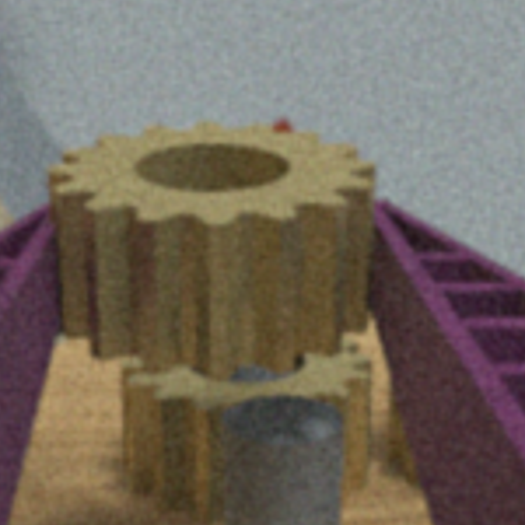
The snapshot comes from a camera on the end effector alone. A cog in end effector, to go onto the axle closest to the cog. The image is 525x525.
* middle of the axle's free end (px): (282, 418)
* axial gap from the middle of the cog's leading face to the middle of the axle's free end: 12 mm
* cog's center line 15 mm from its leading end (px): (212, 182)
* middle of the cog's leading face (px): (212, 307)
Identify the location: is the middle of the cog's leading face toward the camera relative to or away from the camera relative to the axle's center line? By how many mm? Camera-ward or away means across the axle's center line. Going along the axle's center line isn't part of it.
away, 5 mm
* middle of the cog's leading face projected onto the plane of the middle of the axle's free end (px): (213, 401)
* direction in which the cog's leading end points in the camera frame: [0.01, 0.95, 0.32]
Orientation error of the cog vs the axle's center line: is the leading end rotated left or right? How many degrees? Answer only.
left, 0.4°
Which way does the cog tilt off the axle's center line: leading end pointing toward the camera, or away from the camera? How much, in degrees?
away, 4.8°
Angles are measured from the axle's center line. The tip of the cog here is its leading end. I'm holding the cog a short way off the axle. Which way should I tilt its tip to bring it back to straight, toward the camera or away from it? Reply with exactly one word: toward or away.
toward
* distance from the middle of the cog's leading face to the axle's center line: 9 mm
